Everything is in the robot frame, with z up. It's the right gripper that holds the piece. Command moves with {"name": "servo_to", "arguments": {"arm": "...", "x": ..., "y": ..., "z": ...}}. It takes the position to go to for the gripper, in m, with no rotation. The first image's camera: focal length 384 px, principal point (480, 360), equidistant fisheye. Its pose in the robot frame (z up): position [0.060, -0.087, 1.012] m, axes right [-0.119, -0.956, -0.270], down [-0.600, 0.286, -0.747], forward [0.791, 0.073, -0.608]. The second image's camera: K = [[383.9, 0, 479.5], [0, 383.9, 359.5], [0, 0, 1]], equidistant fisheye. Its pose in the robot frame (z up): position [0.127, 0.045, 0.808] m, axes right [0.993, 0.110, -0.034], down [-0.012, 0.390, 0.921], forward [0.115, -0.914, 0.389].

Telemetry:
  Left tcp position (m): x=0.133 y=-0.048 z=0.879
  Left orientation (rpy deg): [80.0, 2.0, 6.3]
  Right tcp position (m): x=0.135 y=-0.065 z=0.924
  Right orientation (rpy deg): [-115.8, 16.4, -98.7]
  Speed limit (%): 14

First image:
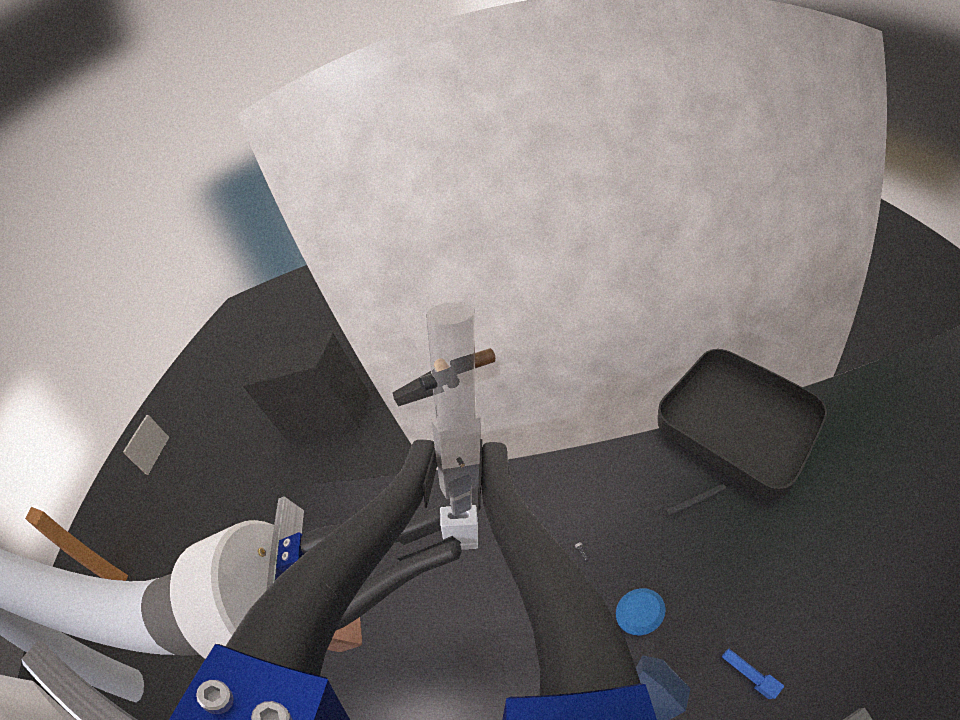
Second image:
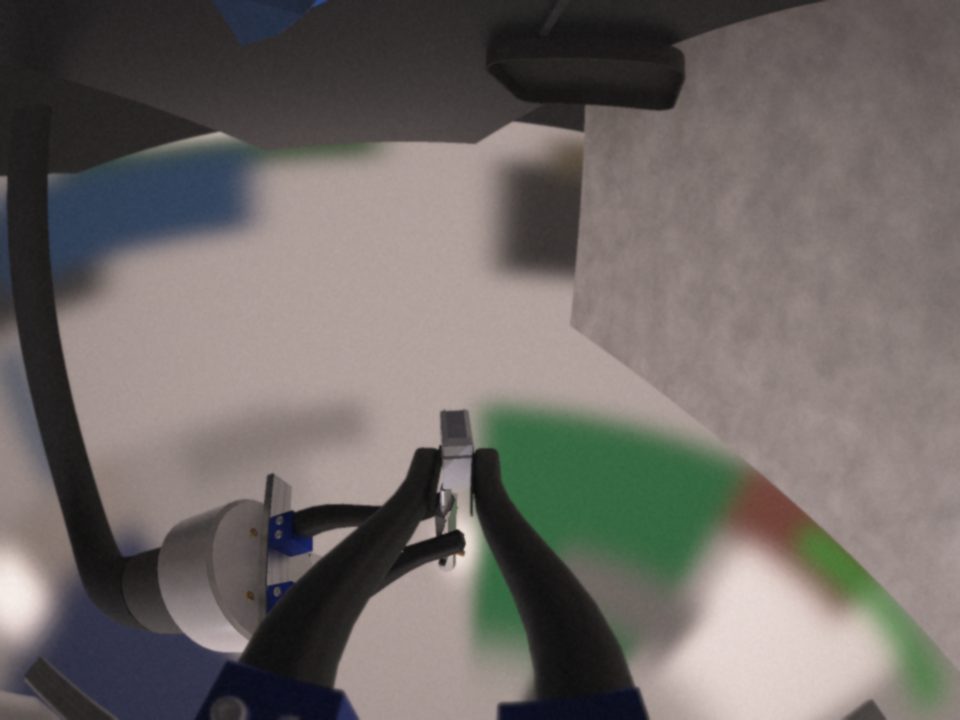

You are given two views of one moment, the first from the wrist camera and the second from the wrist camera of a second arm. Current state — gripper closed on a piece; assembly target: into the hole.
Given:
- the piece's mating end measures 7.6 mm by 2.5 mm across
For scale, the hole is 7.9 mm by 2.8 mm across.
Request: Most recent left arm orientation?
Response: [80.0, 2.0, 6.3]

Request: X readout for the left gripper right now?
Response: 0.133 m
